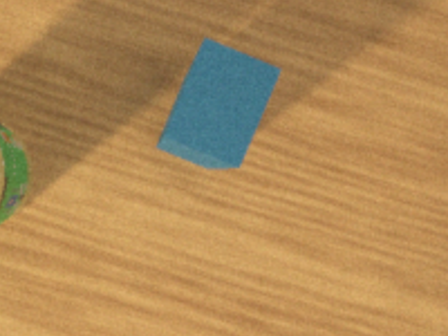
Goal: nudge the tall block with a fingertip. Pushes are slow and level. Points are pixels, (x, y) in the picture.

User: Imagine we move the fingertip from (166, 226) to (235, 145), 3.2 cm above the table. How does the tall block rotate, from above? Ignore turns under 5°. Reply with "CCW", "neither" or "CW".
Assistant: CCW
